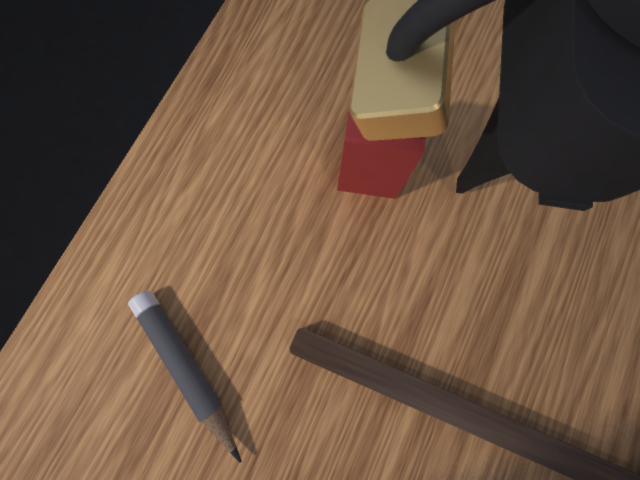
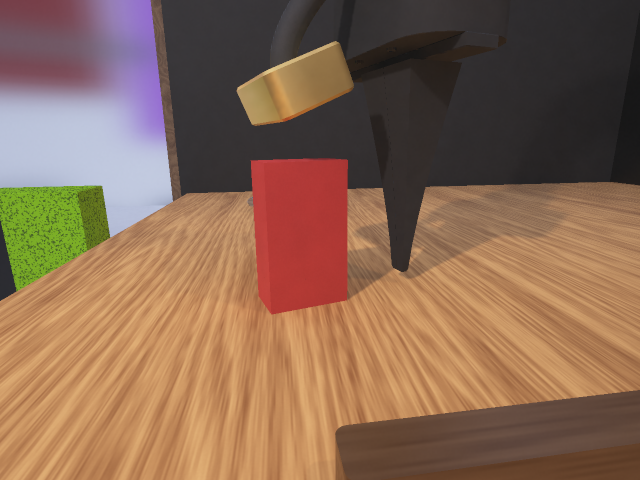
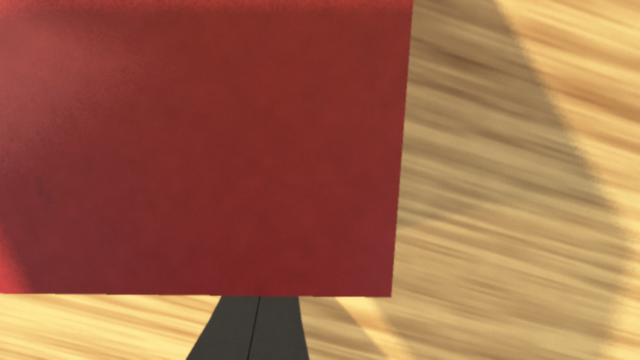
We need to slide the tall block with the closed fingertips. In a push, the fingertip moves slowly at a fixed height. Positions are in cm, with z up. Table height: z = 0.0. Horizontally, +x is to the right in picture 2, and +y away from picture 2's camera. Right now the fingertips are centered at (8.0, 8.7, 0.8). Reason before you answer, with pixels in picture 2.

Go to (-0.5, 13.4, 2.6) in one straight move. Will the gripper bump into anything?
Path of the gripper's tip: (399, 269) to (275, 227)
Height above the table: 0.8 cm to 2.6 cm
Nothing is in the way.
Answer: No.
